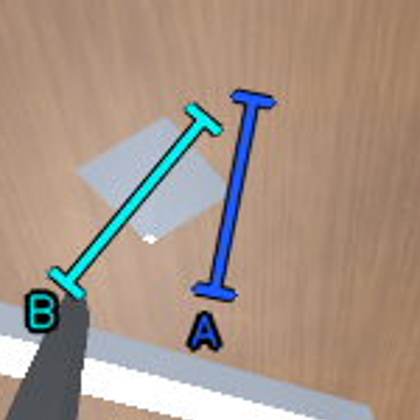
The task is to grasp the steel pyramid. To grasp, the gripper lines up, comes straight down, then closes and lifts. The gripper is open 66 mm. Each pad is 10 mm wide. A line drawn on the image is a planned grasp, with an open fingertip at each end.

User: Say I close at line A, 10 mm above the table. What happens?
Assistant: The fingers miss it, and close on air.
